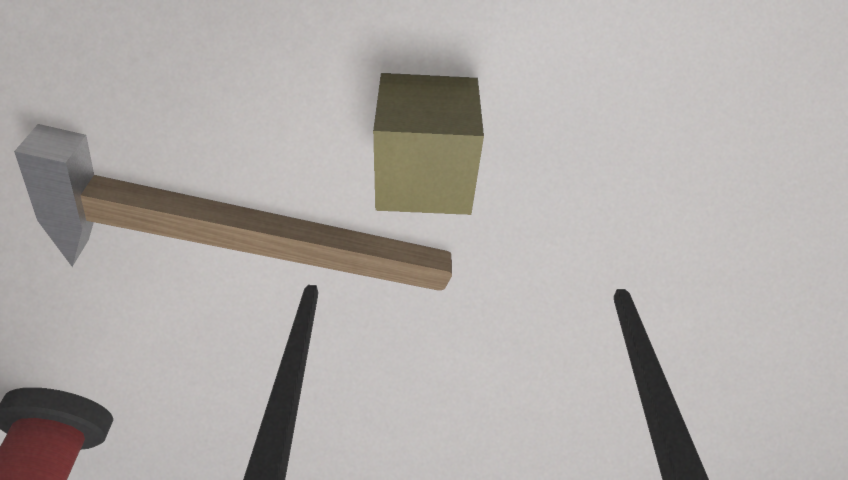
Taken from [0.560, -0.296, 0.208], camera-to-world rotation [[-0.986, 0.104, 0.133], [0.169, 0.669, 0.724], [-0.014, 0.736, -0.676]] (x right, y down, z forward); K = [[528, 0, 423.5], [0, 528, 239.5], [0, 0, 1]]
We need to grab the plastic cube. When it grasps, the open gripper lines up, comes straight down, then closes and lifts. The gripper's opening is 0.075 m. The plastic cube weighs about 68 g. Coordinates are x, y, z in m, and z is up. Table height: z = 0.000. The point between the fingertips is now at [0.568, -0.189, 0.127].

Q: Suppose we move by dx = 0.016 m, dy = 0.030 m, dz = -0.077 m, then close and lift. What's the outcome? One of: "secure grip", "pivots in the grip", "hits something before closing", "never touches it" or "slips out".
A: never touches it

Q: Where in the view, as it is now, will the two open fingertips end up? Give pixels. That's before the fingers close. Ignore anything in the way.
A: [331, 182] and [521, 184]
